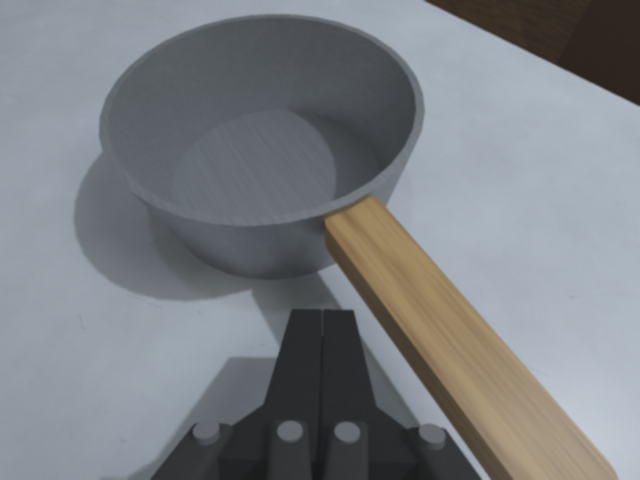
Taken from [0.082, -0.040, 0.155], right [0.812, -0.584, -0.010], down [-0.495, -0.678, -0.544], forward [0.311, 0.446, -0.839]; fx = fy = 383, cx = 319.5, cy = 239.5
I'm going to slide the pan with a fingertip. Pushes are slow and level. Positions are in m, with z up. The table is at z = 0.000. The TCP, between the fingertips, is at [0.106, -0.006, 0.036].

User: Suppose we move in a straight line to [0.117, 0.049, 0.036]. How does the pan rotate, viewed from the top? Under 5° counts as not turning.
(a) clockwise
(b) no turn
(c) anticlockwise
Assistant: a

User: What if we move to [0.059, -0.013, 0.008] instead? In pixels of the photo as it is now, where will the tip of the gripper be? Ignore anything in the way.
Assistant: [222, 457]
